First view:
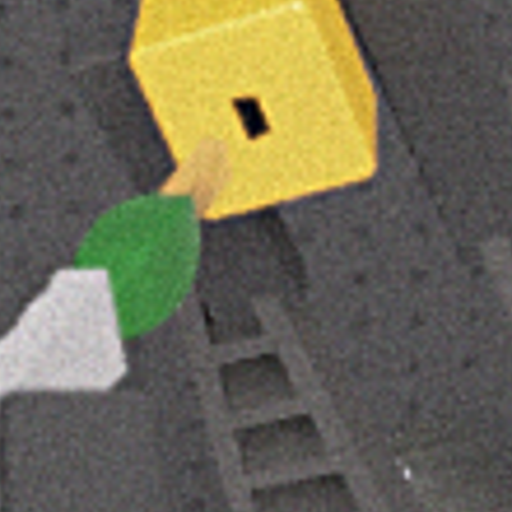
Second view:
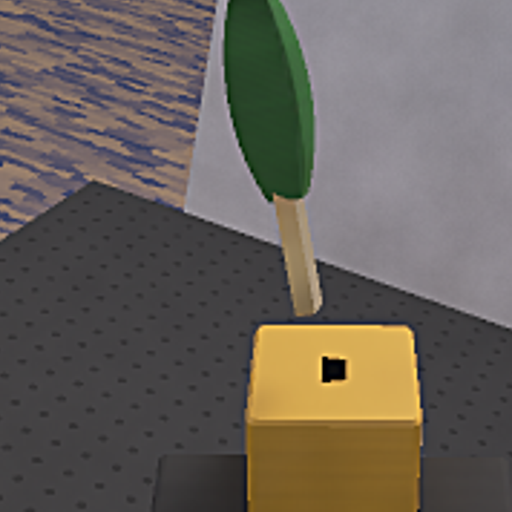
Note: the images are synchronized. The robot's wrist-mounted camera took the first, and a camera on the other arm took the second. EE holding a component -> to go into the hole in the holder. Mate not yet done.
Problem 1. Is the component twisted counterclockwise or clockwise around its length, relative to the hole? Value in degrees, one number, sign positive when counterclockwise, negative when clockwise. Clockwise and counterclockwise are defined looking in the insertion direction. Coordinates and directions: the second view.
-10
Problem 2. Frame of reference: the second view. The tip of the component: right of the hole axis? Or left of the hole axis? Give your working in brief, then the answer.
Tip at (309, 309), hole at (333, 369)
Gap along the axis ≈ 5.9 mm
Pushed straight in, it lands at (310, 366)
Its miss has a component of 23.8 px left
Scale that way ≈ 11.04 px/mm
Offset = 23.8 / 11.04 = 2.2 mm
So: left
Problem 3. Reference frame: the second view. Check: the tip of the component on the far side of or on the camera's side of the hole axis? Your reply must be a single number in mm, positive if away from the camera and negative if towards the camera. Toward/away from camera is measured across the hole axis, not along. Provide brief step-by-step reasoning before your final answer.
The second view: tip at (309, 309), hole at (333, 369)
The first view: tip at (219, 158), hole at (251, 116)
Let g be the gap along the axis, d the offset away from the second view's camera, and s the offset to the right in the second view
s ≈ -2.2 mm
In the second view it looks 5.3 mm out along the axis: 0.86 g + 0.51 d + 0.01 s = 5.3
In the first view it looks 3.5 mm out along the axis: 0.53 g - 0.76 d - 0.37 s = 3.5
Solving: g = 5.9 mm, d = 0.6 mm
So: 0.6
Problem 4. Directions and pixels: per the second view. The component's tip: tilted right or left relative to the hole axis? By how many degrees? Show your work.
Tip at (309, 309)
20 mm back along its center line: (268, 84)
If it were straight, that would be at (309, 92)
The difference has a component of 42.3 px left
At about 12.06 px/mm, that's 42.3 / 12.06 = 3.5 mm
Its rear end leans asin(3.5 / 20) = 10° that way, so its tip points right
So: 10° right
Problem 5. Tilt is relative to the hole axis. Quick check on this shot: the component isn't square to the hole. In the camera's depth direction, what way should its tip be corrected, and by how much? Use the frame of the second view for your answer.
Away from the camera, 13°
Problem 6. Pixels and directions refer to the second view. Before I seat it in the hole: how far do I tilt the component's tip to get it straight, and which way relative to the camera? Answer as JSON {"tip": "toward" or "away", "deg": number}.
{"tip": "away", "deg": 13}
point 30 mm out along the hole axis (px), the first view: (227, 344)
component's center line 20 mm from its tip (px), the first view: (132, 270)
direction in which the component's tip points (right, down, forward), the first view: [0.45, -0.42, 0.79]
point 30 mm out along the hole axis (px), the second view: (336, 43)
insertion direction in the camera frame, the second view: [0.00, 0.88, 0.47]
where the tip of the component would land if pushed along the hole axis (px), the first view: (224, 119)
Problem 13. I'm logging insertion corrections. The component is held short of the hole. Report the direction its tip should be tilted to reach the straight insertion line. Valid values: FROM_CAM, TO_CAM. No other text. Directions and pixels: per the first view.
TO_CAM
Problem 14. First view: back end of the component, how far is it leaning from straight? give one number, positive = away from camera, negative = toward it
-7°
